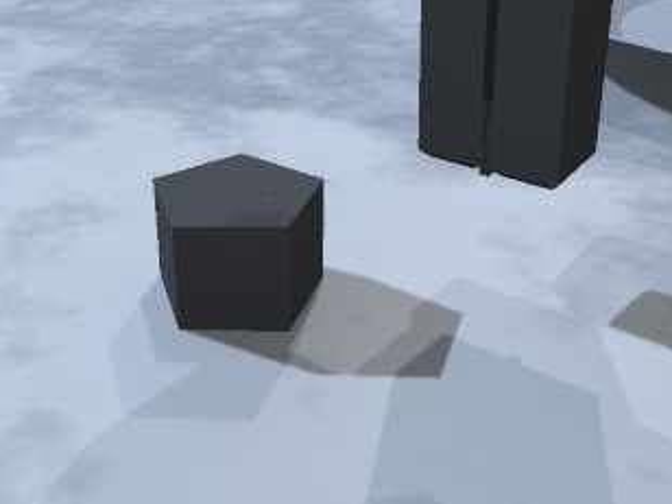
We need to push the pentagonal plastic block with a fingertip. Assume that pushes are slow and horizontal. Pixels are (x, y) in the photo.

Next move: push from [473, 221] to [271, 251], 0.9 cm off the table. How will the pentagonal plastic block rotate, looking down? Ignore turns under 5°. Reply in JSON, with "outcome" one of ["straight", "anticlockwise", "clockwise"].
{"outcome": "straight"}
